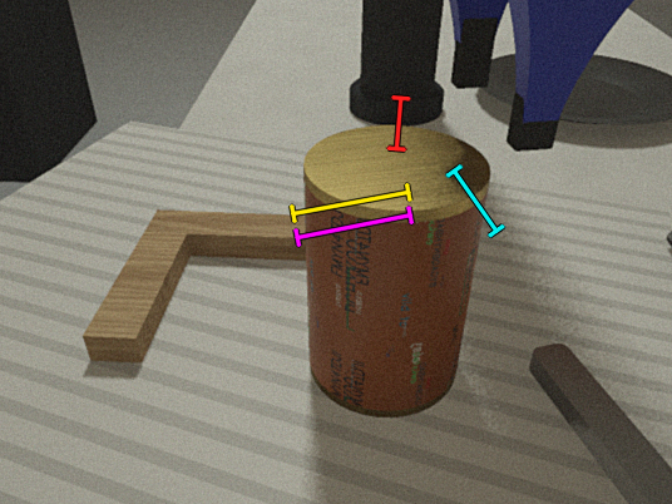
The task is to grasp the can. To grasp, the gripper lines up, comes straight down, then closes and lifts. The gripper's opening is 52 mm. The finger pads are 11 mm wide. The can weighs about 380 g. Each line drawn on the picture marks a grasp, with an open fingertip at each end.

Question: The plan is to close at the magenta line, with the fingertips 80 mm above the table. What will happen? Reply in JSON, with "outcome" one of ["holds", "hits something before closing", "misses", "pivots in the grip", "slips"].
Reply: {"outcome": "hits something before closing"}
